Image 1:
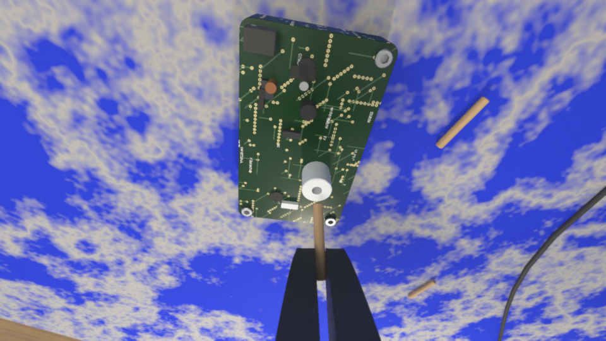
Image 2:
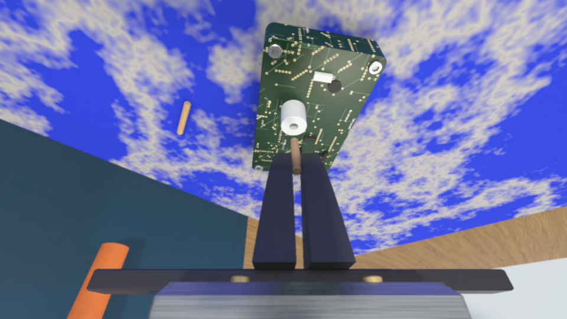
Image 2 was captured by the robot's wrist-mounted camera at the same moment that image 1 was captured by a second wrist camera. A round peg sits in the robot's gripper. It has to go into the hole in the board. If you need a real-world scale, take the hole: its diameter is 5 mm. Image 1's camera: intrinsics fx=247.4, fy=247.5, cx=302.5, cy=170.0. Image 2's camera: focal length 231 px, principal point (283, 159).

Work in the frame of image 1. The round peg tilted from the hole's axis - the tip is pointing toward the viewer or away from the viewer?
toward
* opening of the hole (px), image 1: (316, 190)
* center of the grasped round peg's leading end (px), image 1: (317, 204)
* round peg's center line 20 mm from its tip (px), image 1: (319, 250)
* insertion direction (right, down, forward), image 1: [0.01, -0.59, 0.81]
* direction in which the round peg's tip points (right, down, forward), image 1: [-0.01, -0.86, 0.52]
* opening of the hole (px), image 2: (293, 126)
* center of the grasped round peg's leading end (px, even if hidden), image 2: (294, 140)
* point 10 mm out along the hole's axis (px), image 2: (294, 139)
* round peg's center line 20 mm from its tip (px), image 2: (295, 158)
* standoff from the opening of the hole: 10 mm
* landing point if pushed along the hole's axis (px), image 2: (293, 127)
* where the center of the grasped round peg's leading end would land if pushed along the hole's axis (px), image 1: (316, 189)

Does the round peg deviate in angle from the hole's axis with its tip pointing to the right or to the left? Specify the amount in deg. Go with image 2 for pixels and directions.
left, 0.9°

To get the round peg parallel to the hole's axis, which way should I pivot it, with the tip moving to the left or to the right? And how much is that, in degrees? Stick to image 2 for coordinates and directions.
right, 0.9°
